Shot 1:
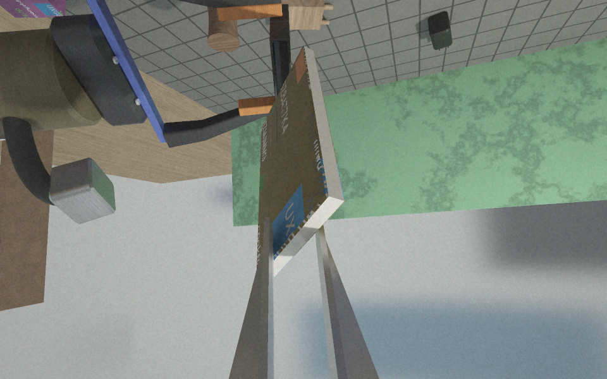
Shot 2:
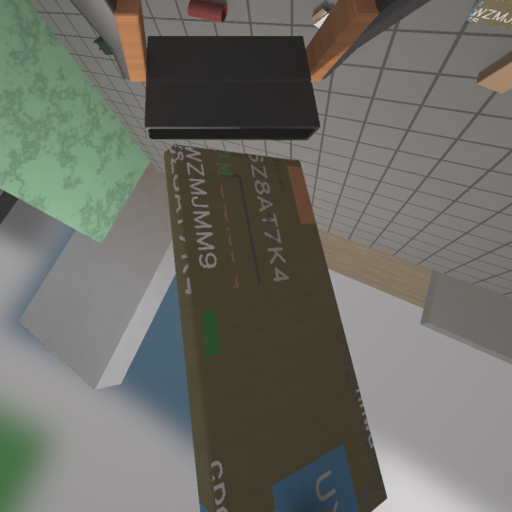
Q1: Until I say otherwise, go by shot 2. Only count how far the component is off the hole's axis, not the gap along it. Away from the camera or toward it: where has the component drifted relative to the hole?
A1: Away from it

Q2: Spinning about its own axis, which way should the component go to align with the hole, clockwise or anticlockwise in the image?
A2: It should go anticlockwise.

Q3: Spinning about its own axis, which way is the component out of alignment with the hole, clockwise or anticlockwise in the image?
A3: It's out clockwise.

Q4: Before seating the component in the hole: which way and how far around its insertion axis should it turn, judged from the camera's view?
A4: counterclockwise 28°

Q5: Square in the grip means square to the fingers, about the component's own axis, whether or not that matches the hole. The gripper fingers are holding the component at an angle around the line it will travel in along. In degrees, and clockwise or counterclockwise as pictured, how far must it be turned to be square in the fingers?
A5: 28 degrees, counterclockwise

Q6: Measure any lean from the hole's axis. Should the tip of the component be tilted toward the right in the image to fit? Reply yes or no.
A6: yes

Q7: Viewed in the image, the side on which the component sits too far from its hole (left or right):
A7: Right

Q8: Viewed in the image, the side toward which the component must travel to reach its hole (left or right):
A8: Left

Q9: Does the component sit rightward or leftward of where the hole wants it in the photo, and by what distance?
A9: Rightward, 3 mm

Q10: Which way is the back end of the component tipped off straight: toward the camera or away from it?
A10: The back end is tipped away from the camera.

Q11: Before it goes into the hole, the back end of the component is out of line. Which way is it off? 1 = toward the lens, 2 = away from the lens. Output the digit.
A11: 2

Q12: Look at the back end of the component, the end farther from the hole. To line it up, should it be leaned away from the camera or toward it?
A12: Toward it
